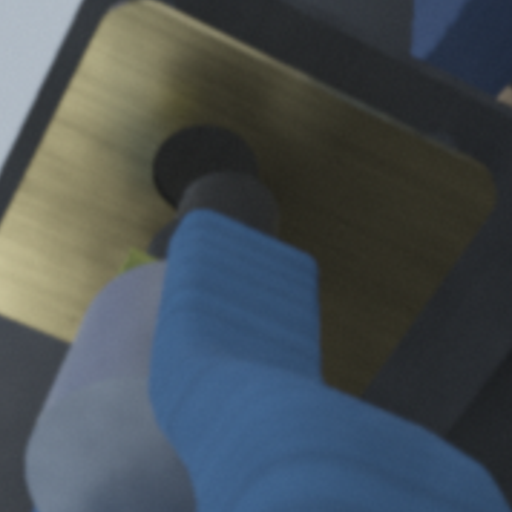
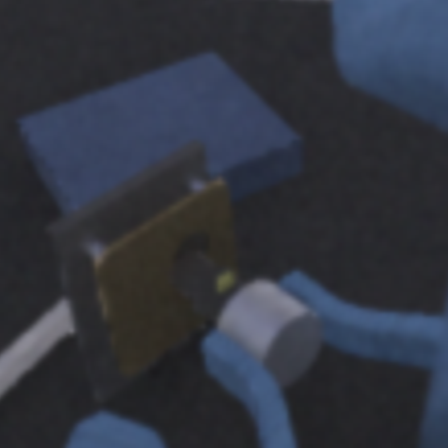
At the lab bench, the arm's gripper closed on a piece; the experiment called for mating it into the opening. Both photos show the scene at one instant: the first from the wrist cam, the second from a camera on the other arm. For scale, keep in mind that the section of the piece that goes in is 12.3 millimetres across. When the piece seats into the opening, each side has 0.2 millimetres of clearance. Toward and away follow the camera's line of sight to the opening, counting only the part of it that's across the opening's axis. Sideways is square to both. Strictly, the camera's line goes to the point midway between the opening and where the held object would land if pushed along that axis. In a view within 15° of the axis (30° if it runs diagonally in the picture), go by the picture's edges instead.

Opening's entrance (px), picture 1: (205, 172)
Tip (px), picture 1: (230, 214)
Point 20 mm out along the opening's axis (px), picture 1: (192, 263)
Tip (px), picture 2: (186, 269)
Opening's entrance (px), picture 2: (191, 250)
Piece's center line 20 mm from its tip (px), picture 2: (228, 301)
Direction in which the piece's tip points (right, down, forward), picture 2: [-0.70, -0.33, 0.64]
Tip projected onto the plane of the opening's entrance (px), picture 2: (184, 268)
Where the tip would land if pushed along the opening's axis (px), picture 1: (230, 211)
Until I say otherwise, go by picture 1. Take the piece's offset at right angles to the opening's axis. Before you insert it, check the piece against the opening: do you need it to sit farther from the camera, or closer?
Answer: Closer
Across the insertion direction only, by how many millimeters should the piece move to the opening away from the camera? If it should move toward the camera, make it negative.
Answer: -5.0 mm
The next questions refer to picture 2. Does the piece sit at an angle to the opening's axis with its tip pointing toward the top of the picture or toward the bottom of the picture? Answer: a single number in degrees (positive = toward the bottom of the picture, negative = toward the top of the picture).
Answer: 1
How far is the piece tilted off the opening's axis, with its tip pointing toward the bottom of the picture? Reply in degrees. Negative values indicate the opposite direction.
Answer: 1
